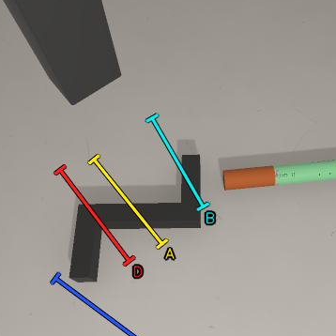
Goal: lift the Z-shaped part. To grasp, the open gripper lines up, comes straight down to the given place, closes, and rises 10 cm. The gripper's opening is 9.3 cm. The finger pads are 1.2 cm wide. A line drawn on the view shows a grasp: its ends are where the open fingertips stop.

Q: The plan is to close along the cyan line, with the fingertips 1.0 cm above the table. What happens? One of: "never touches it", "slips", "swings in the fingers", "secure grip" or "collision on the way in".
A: collision on the way in
